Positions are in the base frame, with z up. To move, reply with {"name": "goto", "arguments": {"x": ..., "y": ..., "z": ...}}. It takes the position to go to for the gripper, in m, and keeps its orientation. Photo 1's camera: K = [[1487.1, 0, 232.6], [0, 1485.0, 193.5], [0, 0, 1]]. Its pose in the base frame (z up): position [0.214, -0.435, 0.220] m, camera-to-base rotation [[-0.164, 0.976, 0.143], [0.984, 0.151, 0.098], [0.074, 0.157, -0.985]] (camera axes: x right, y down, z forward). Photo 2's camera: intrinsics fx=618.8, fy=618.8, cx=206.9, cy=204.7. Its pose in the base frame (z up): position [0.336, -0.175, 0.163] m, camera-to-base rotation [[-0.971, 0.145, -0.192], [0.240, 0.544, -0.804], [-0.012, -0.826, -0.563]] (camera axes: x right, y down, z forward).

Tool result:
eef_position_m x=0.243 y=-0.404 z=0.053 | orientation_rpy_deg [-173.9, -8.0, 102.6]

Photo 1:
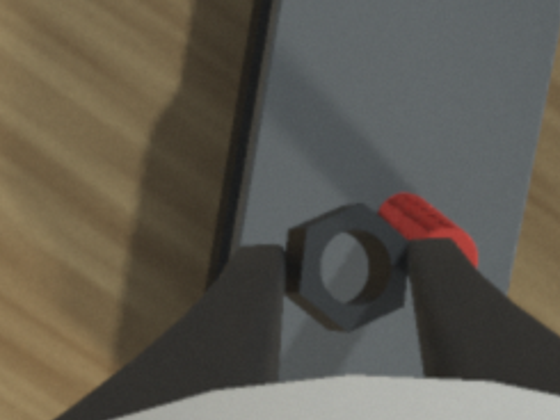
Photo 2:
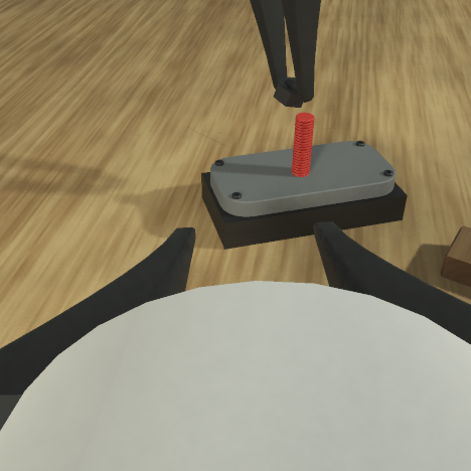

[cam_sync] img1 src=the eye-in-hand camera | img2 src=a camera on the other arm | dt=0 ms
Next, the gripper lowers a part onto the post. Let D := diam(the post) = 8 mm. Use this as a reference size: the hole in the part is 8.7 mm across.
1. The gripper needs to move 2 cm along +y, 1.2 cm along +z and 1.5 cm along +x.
{"name": "goto", "arguments": {"x": 0.258, "y": -0.384, "z": 0.065}}
